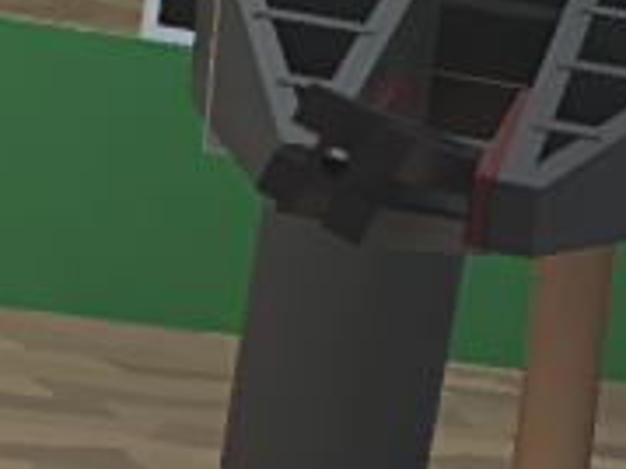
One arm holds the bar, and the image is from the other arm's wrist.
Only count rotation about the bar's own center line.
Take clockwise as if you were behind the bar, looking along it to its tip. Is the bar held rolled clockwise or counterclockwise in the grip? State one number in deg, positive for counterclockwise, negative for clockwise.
+18.3
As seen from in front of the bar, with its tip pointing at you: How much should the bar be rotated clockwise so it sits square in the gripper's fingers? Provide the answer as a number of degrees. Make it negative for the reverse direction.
-18.3
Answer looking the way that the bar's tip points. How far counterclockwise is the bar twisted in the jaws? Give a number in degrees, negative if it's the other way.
+18.3
